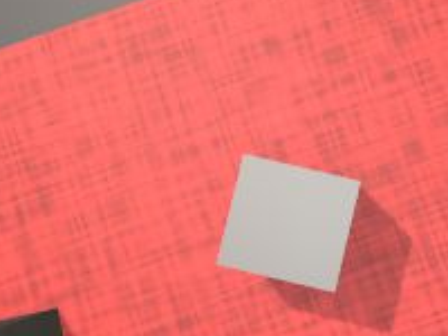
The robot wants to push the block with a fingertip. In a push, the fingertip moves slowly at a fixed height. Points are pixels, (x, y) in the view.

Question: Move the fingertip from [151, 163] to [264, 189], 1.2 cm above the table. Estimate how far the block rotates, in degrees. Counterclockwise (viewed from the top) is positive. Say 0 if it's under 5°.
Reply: -11
